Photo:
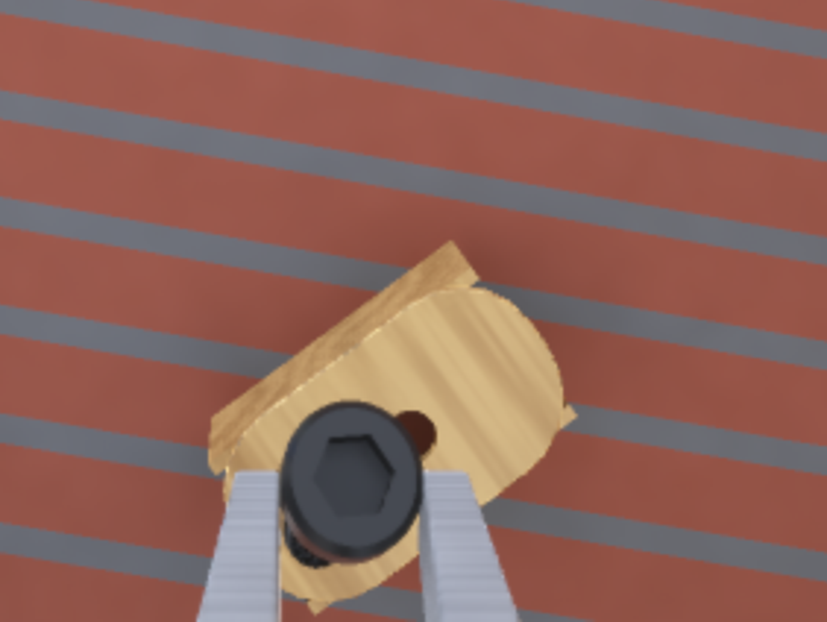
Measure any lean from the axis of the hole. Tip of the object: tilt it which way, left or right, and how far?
9.2° to the right

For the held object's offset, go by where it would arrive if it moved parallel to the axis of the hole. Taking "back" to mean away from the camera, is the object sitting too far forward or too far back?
too far forward

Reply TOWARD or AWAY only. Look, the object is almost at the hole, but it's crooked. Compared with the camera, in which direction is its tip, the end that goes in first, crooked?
AWAY

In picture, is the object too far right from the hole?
No
